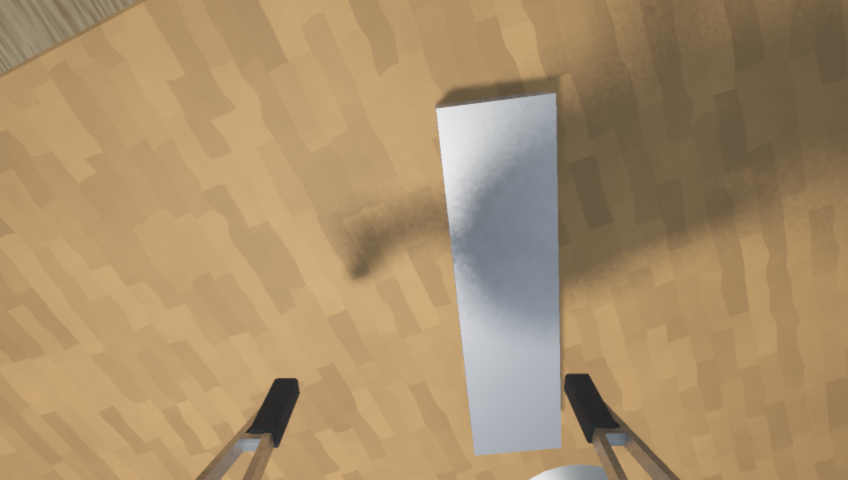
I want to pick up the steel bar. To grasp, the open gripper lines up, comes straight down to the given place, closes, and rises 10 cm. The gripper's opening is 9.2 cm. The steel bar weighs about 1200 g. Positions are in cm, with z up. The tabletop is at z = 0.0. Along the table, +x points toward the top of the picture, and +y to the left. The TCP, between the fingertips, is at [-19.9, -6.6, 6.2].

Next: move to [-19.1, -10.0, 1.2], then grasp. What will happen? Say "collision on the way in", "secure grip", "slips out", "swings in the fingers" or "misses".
secure grip

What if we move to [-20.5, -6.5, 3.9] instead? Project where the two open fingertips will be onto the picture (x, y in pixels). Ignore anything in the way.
[313, 359] and [541, 355]

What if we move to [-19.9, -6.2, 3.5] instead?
[305, 341] and [532, 337]

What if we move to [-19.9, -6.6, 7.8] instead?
[285, 420] and [579, 416]

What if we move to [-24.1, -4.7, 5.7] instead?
[265, 464] and [499, 461]

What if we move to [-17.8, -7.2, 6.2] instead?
[308, 333] and [587, 328]

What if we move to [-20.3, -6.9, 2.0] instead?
[331, 331] and [540, 327]
